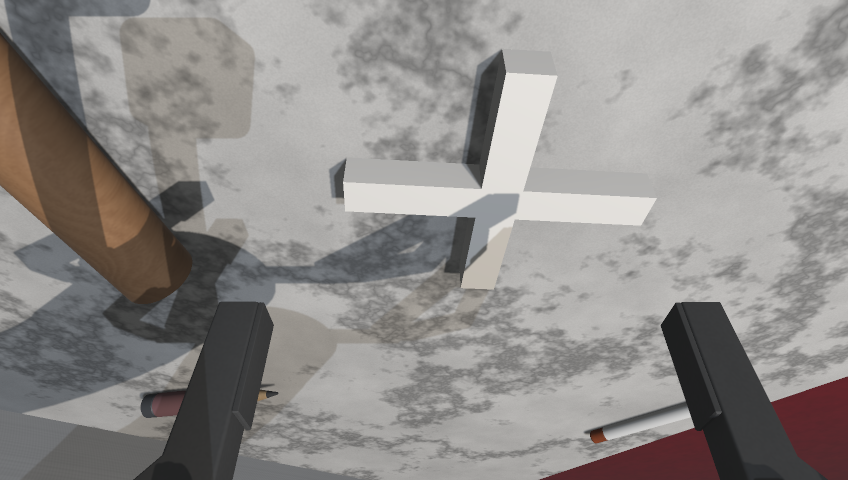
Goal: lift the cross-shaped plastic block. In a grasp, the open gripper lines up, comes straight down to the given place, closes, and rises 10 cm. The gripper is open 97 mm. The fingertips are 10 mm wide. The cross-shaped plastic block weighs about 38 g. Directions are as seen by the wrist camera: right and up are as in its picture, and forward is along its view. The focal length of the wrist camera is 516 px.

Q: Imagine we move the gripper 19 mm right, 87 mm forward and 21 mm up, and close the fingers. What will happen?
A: It's held firmly, and lifts cleanly.

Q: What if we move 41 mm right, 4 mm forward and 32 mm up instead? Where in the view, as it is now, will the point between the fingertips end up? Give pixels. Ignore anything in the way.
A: (628, 185)

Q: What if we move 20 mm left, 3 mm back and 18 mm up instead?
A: (383, 238)

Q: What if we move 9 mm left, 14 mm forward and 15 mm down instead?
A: (431, 360)

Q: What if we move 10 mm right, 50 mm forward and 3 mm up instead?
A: (485, 284)

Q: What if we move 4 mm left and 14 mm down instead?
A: (451, 372)

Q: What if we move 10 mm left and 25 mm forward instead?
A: (427, 301)

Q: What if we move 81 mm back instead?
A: (546, 444)
